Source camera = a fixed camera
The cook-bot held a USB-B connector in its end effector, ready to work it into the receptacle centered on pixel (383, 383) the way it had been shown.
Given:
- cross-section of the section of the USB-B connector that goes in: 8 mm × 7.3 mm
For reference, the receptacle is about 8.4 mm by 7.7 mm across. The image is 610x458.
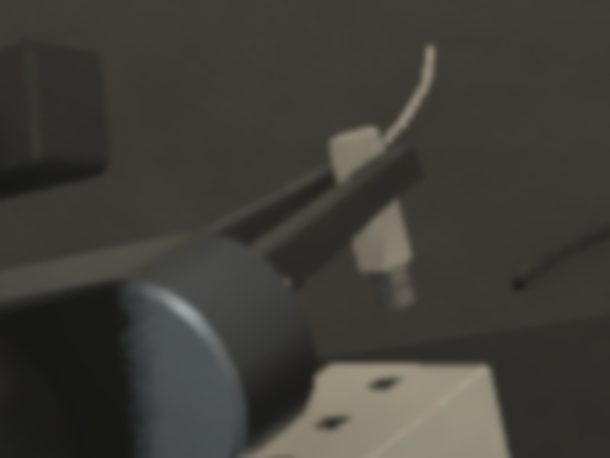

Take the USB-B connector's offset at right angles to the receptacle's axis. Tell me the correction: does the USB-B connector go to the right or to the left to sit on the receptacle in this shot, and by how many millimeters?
To the left, 7.8 millimeters
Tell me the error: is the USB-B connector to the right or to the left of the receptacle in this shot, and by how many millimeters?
To the right, 7.8 millimeters
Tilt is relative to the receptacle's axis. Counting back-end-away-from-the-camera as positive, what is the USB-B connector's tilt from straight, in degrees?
7 degrees
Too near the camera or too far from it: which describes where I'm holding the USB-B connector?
Too far from it.
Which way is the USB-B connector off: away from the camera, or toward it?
away
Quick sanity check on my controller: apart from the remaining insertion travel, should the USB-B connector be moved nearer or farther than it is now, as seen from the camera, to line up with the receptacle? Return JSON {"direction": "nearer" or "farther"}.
{"direction": "nearer"}
